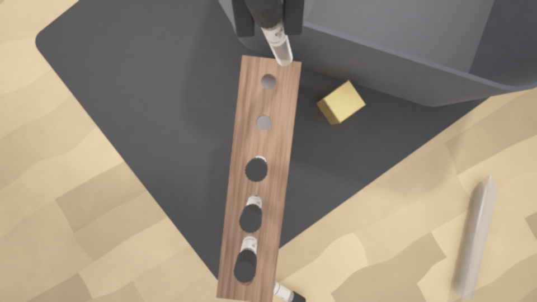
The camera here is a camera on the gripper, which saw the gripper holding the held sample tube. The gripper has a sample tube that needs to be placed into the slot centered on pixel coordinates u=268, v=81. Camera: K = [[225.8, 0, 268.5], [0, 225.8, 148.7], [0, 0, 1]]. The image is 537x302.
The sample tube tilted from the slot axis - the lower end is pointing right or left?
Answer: Right
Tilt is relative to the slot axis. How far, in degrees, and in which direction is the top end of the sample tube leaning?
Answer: 11° to the left
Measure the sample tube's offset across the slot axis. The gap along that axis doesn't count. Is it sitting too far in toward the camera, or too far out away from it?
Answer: Too far out away from it
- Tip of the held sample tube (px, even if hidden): (284, 58)
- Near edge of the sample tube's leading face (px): (284, 65)
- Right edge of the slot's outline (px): (276, 82)
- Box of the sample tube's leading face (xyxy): [277, 51, 291, 65]
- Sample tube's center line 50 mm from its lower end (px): (265, 4)
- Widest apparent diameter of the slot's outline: 16 px
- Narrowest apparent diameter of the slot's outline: 15 px
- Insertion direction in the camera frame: [0.00, -0.05, 1.00]
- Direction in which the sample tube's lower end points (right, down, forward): [0.19, -0.05, 0.98]
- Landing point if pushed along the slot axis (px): (283, 64)
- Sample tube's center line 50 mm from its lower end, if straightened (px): (295, 4)
